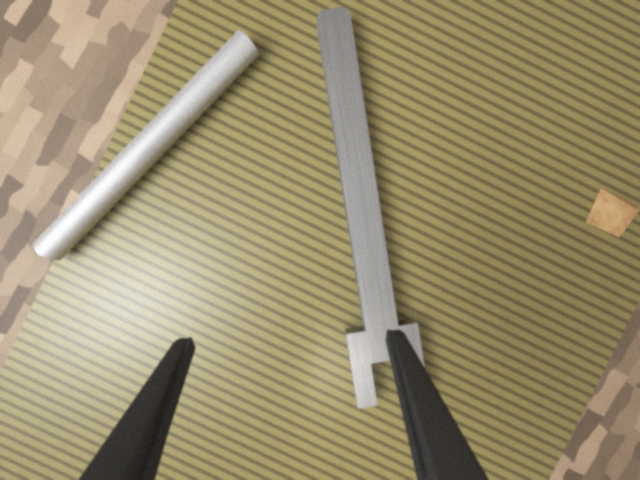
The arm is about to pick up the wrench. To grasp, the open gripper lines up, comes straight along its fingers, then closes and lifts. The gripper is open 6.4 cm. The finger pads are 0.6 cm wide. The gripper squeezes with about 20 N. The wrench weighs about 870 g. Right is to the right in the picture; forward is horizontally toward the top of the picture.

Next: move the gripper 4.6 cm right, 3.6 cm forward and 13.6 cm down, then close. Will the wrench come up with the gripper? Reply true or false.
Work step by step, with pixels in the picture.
Open fingertips: (323, 234) and (409, 231)
Their height above the table: 0.7 cm
Way in: clear.
The fingers overlap it by 1.1 cm from their tips.
Width at the pads: 2.4 cm
Once gripped, the pads press on it about 5° from head-on.
Weight: about 870 g
Center of mass: (364, 226)
The pads can hold that.
Answer: true

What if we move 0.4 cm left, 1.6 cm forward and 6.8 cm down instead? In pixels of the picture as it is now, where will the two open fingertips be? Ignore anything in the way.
(233, 270) and (351, 266)

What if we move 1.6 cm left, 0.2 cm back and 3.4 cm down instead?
(186, 320) and (333, 314)

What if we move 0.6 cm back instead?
(194, 359) and (385, 351)
